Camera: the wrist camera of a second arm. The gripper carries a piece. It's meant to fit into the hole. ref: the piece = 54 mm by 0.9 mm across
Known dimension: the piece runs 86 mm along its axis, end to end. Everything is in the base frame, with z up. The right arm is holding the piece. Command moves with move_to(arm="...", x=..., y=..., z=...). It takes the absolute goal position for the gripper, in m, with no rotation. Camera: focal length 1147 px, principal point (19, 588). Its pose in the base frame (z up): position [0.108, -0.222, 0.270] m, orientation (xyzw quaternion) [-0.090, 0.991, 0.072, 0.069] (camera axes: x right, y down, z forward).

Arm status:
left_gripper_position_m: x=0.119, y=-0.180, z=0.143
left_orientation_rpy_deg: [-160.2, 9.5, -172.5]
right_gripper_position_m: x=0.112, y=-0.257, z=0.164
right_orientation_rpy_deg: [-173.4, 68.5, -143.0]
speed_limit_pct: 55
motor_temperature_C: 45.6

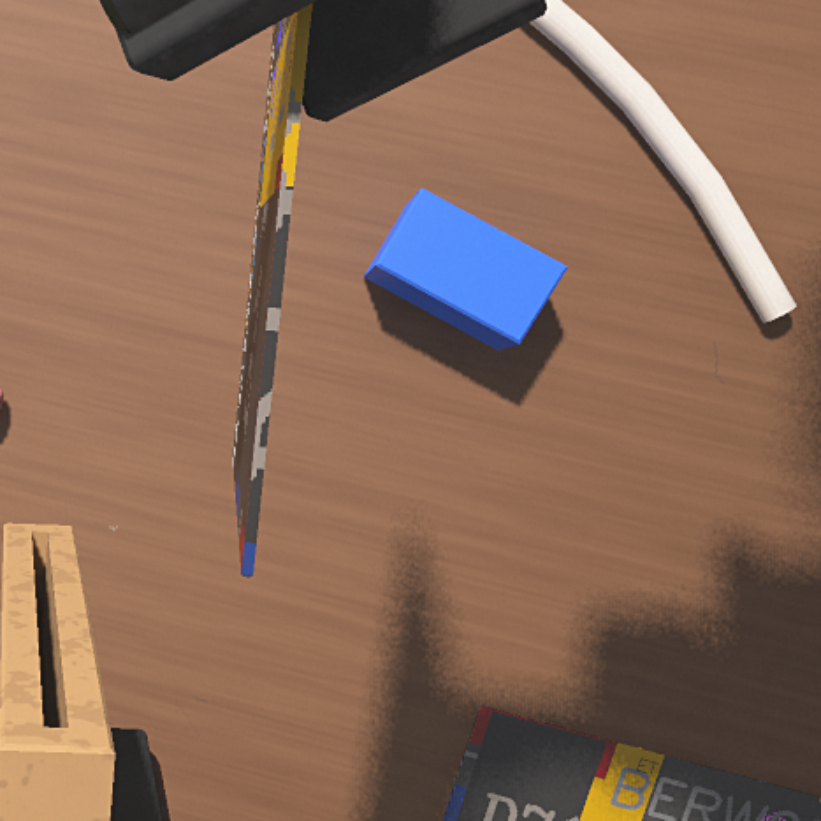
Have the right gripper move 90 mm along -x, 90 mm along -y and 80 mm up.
move_to(arm="right", x=0.022, y=-0.347, z=0.244)
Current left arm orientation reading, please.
[-160.2, 9.5, -172.5]
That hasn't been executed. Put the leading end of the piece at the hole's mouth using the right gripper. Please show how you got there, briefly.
Now at x=0.112, y=-0.257, z=0.164
Move by x=0.017, y=0.014, z=-0.001
x: 0.112 + 0.017 = 0.129
y: -0.257 + 0.014 = -0.243
z: 0.164 - 0.001 = 0.163
Final answer: move_to(arm="right", x=0.129, y=-0.243, z=0.163)
